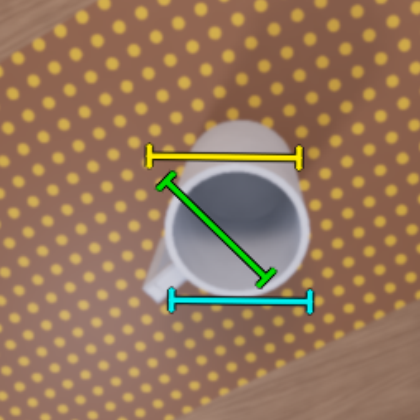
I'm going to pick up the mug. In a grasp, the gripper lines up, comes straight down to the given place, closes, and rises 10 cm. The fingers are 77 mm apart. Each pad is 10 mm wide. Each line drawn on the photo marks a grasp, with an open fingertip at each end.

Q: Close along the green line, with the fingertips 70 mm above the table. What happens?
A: It's held firmly, and lifts cleanly.
